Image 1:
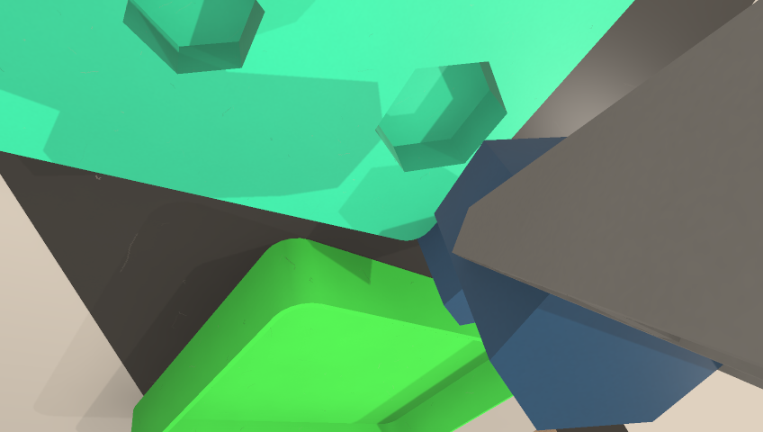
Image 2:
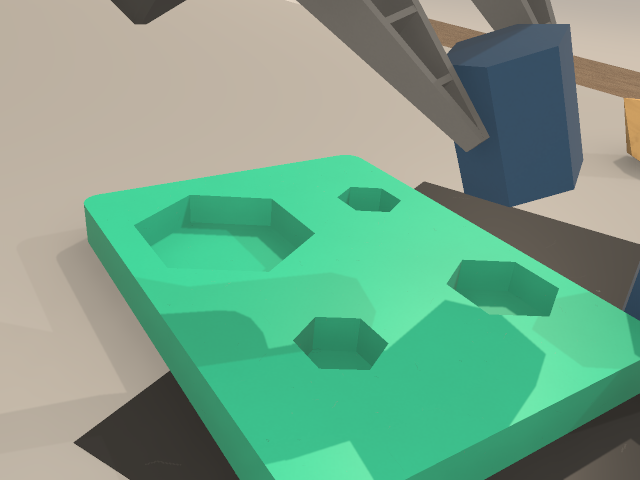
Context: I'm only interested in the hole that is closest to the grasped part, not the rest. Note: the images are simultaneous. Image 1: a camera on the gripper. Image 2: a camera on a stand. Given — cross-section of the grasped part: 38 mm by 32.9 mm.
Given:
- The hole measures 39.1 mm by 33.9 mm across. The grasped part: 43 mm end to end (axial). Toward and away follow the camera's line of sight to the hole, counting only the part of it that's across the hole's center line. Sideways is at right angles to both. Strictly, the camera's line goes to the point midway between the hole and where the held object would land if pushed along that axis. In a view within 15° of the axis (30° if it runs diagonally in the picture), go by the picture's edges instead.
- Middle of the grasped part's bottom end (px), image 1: (518,209)
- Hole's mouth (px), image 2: (503,286)
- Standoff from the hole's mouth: 37.9 mm
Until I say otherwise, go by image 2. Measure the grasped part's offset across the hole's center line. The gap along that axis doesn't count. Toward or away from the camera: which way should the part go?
Toward the camera
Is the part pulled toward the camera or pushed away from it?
pushed
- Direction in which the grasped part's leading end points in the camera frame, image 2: [0.28, 0.84, 0.47]
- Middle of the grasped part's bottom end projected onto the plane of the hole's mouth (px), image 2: (498,278)
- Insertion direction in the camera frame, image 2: [-0.08, 0.88, 0.47]
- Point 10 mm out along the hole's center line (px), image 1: (455,143)
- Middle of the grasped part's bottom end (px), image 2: (523,176)
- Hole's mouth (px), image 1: (442,121)
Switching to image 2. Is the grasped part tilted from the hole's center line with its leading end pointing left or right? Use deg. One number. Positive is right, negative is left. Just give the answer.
19
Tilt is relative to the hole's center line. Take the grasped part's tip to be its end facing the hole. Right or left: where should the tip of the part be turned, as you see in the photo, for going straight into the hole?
left
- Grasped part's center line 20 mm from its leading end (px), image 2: (514,117)
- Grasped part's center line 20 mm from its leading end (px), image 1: (555,260)
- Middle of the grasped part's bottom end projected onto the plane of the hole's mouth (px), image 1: (457,112)
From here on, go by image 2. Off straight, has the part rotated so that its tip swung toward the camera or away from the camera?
Away from the camera
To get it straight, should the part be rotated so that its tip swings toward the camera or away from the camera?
Toward the camera
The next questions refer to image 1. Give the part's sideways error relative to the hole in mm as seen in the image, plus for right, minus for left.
+4.6 mm
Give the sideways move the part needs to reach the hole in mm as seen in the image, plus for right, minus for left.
-4.6 mm
